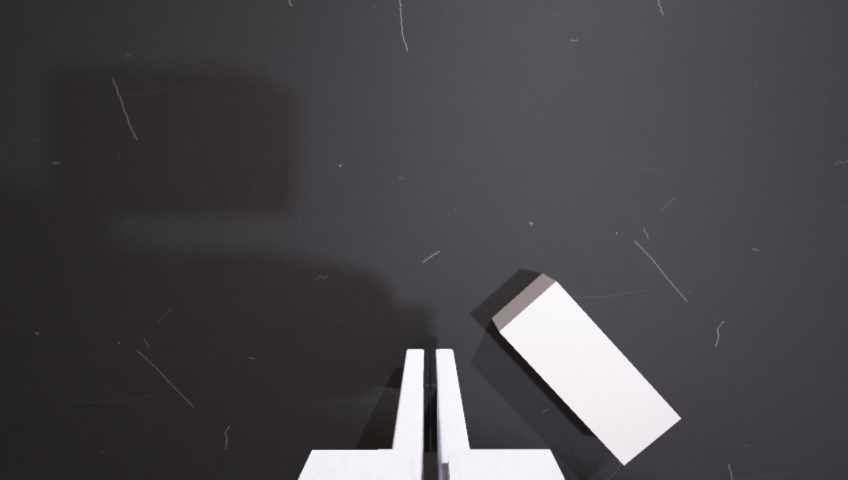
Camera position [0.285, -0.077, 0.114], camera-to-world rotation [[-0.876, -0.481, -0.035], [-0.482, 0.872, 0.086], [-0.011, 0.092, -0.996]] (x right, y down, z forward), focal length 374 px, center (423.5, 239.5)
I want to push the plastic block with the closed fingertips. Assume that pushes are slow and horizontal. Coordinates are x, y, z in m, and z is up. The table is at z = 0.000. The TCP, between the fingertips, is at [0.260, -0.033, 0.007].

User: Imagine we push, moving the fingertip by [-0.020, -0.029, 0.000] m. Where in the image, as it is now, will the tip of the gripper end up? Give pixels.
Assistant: [536, 324]

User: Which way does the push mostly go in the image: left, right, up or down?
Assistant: right

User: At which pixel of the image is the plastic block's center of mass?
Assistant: [581, 365]

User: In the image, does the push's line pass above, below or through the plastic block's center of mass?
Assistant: Above it

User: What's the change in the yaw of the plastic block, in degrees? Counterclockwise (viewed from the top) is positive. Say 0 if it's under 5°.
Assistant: -29
